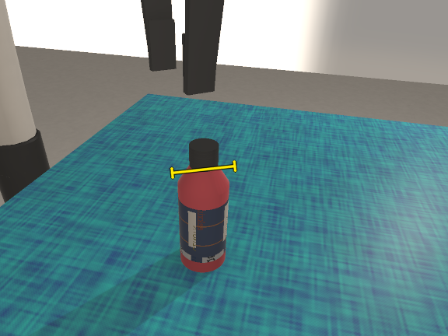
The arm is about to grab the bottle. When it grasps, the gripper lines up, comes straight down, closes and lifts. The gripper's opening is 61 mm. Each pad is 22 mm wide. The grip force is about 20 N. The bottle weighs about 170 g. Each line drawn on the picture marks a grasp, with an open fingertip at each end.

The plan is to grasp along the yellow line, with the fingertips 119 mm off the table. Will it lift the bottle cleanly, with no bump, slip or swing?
Yes
